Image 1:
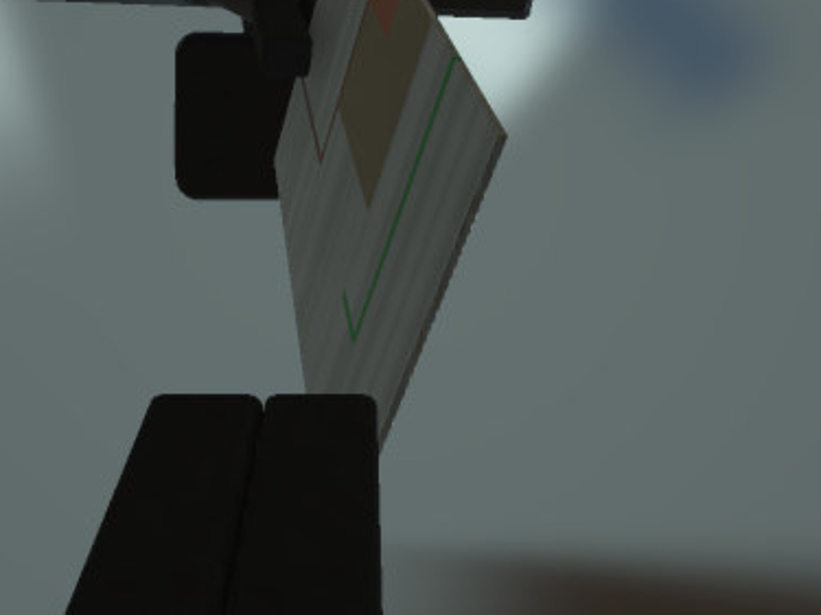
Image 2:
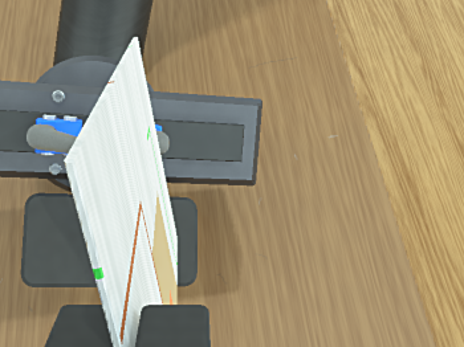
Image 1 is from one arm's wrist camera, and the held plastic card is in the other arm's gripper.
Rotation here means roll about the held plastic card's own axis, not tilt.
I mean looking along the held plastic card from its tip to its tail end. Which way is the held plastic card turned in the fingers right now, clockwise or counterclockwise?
Clockwise
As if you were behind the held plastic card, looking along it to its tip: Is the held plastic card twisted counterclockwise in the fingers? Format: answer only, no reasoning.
Yes
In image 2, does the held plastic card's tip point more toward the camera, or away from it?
Away
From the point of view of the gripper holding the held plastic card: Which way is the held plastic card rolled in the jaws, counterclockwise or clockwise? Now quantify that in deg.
Counterclockwise, 9°
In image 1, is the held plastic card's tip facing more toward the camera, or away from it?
Toward
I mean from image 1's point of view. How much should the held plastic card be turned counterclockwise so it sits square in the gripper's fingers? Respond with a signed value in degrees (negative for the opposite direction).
9
